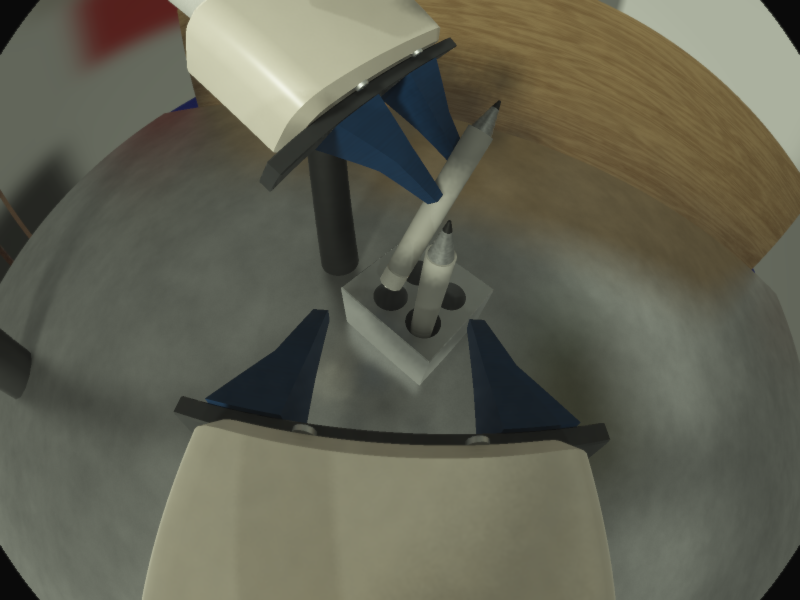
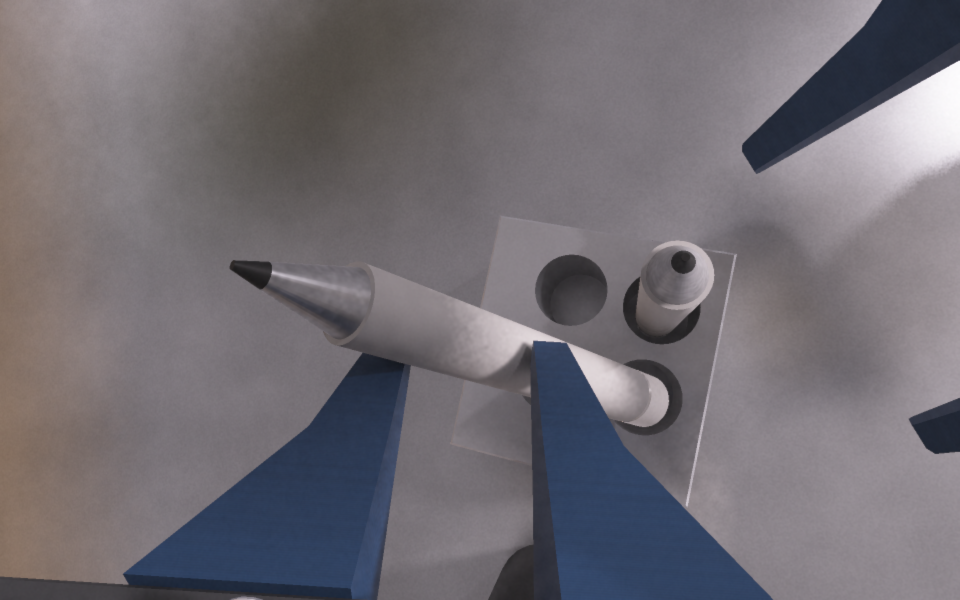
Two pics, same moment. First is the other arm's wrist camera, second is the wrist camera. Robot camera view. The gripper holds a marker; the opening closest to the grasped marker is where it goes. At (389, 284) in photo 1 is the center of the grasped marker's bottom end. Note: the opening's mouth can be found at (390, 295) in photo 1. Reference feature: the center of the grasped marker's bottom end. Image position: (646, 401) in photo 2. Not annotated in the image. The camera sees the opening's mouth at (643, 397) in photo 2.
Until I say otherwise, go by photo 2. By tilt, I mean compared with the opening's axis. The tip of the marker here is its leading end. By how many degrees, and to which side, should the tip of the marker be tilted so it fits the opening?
28.8° to the left
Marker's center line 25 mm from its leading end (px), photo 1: (413, 244)
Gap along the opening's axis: 11 mm
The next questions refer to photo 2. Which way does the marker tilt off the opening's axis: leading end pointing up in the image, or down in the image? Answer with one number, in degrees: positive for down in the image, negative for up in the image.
+10.8
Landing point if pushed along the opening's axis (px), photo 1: (389, 296)
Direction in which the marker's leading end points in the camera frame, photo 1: [-0.45, 0.73, 0.51]
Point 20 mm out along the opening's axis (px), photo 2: (645, 400)
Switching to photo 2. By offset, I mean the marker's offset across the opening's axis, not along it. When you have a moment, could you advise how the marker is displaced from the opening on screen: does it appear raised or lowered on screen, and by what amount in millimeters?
Lowered, 1 mm
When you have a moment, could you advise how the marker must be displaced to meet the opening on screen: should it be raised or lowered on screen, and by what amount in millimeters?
Raised, 1 mm
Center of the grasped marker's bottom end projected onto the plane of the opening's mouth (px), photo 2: (645, 399)
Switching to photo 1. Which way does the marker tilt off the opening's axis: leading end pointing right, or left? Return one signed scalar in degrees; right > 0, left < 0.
-22.9
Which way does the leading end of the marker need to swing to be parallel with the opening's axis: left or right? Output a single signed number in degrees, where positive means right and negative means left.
+22.9
